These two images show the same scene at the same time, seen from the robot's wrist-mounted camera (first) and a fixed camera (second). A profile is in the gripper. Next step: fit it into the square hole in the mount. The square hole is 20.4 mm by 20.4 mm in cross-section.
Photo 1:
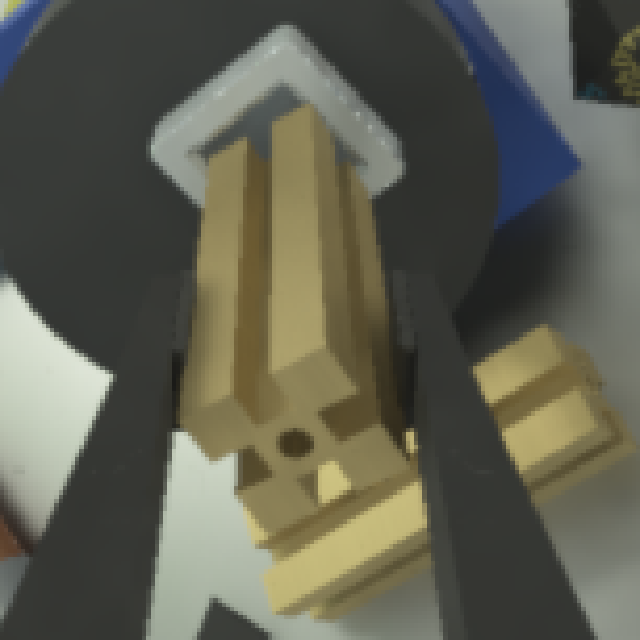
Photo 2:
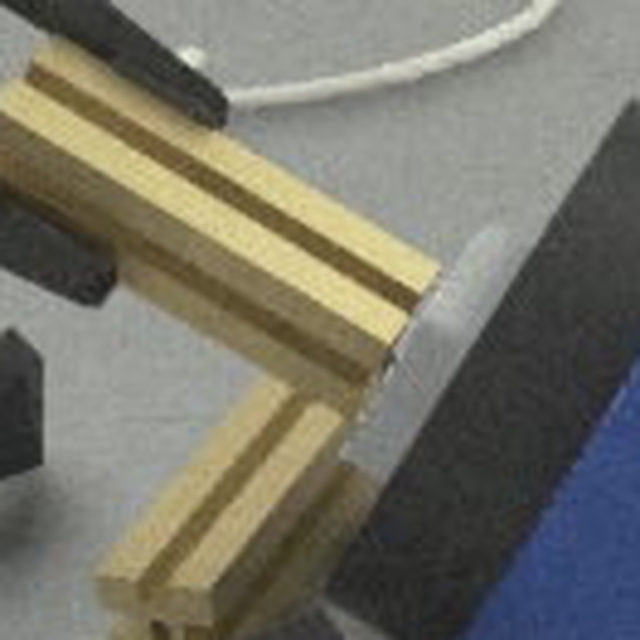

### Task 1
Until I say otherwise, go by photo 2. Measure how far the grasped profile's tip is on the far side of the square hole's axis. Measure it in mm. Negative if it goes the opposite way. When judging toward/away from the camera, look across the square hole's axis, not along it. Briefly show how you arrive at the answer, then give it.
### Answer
Photo 2: leading end at (394,343), square hole at (413,337)
Photo 1: leading end at (290,174), square hole at (277,161)
Let g be the gap along the axis, d the offset away from photo 2's camera, and s the offset downward in photo 2
s ≈ 2.4 mm
In photo 2 it looks 2.1 mm out along the axis: 1.0 g - 0.03 d = 2.1
In photo 1 it looks 2.3 mm out along the axis: 0.45 g + 0.88 d + 0.17 s = 2.3
Solving: g = 2.1 mm, d = 1.1 mm
Answer: +1.1
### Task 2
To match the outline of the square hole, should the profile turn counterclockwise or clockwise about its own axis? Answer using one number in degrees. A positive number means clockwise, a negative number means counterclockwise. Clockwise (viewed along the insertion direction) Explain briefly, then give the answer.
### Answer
Across its leading end, its midline runs from (367,382) to (419,304)
Matched to the square hole, that would run from (371,375) to (415,311)
So it's rolled about 9° clockwise
Answer: -9
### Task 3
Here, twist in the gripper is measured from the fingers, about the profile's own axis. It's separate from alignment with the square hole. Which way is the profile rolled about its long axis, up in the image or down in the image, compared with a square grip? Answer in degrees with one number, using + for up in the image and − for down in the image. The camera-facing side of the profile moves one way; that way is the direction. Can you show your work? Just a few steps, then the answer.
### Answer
Across its leading end, its midline runs from (367,382) to (419,304)
Square in the fingers, that would run from (360,395) to (427,290)
So it's rolled about 31° up in the image
Answer: +31
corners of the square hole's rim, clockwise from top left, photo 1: (194,155), (284,85), (360,167), (271,233)
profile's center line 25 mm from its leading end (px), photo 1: (291,249)
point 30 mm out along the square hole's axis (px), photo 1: (276,251)
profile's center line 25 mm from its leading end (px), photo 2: (255,260)
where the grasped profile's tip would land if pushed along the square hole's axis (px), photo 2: (405,350)
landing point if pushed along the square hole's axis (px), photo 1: (290,169)
